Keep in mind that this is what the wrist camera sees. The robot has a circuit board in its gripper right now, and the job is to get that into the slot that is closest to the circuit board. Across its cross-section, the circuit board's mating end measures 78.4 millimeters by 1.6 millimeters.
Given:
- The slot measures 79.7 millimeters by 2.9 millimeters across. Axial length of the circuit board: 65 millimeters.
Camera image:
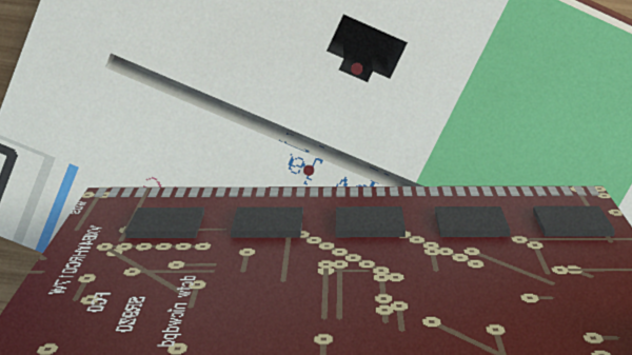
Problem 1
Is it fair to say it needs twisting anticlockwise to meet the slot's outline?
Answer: No

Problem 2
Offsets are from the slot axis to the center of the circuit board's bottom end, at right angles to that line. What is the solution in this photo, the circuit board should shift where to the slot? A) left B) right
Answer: A

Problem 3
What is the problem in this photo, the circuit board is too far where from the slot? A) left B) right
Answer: B

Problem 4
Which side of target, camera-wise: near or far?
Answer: Near.

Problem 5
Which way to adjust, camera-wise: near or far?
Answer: Far.
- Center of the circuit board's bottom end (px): (346, 190)
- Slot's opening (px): (318, 149)
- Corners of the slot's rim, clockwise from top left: (113, 54), (518, 226), (511, 239), (107, 68)
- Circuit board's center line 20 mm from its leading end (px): (346, 250)
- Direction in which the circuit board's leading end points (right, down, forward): [-0.01, -0.27, 0.96]
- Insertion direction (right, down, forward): [0.00, -0.27, 0.96]
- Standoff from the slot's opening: 23.1 mm
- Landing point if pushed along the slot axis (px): (345, 139)
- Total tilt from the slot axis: 0 deg
